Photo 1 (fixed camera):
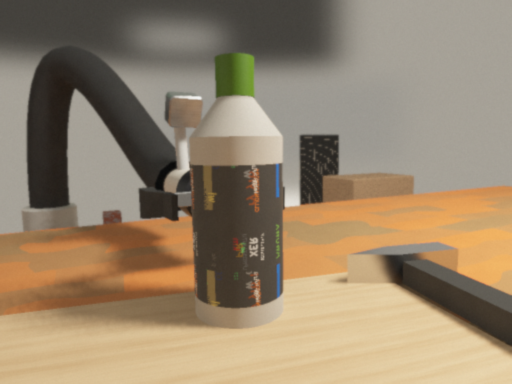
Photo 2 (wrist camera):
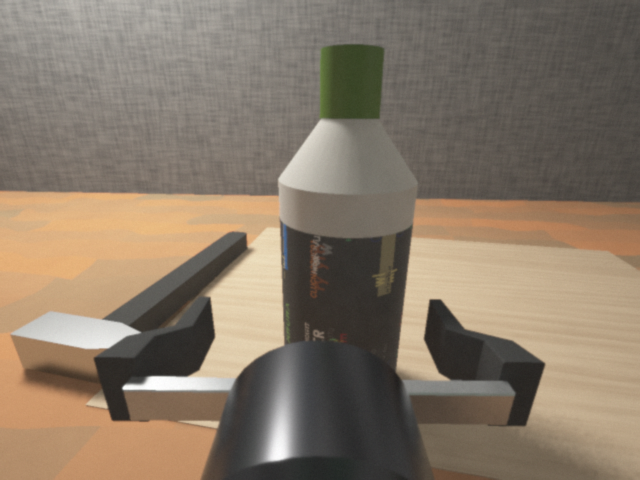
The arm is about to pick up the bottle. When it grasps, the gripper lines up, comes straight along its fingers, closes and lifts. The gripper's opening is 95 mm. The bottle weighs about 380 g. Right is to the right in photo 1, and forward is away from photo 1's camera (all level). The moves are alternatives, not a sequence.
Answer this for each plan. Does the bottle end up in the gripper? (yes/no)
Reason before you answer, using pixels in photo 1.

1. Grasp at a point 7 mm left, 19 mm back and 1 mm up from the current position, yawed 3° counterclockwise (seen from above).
Open fingertips: (165, 212) and (272, 200)
Their height above the table: 77 mm
Way in: clear.
The fingers overlap it by 9 mm from their tips.
They meet a corner or a slope.
That's too steep for friction to hold.
Answer: no

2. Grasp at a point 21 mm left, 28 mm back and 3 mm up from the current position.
Open fingertips: (141, 210) and (257, 200)
Their height above the table: 79 mm
Way in: clear.
The fingers overlap it by 10 mm from their tips.
They meet a corner or a slope.
That's too steep for friction to hold.
Answer: no
